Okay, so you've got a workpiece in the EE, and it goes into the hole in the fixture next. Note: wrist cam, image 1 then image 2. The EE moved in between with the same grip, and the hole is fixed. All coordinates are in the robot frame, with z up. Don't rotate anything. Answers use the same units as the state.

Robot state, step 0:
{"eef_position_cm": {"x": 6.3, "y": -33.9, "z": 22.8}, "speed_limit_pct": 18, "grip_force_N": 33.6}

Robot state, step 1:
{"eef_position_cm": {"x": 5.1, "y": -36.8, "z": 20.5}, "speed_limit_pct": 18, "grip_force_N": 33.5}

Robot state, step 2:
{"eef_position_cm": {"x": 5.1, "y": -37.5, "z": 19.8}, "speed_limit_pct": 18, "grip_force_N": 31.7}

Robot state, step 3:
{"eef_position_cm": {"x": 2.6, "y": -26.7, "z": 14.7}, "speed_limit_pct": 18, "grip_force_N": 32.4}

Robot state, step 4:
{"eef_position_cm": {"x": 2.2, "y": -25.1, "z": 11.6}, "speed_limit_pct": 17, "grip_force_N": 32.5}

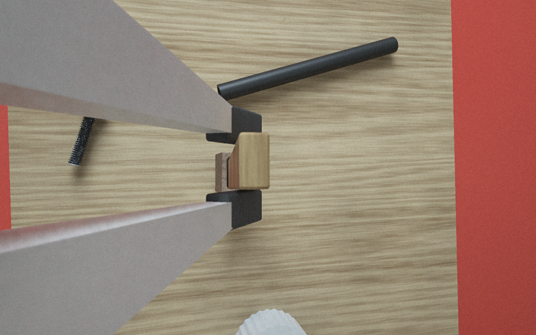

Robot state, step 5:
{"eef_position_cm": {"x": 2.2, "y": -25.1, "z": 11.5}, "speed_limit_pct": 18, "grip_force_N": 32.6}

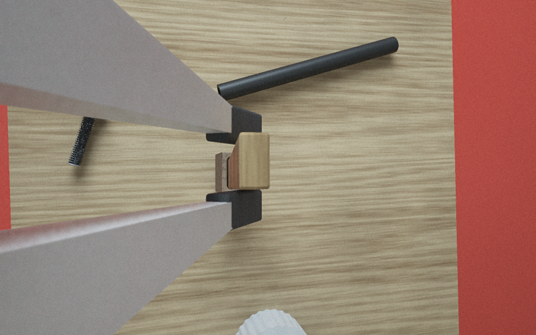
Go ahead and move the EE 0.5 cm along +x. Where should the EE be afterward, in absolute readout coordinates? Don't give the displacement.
{"x": 2.7, "y": -25.1, "z": 11.5}
